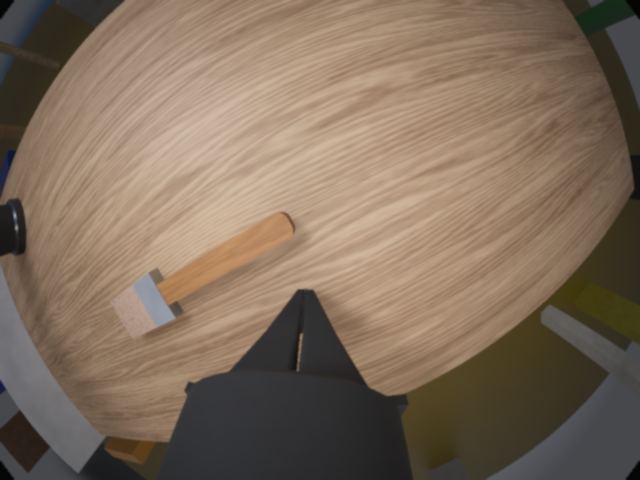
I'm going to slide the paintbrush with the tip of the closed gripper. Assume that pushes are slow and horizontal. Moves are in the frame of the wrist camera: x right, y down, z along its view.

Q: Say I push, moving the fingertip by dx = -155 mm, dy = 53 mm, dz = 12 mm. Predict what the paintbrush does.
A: It slides along with almost no turn.
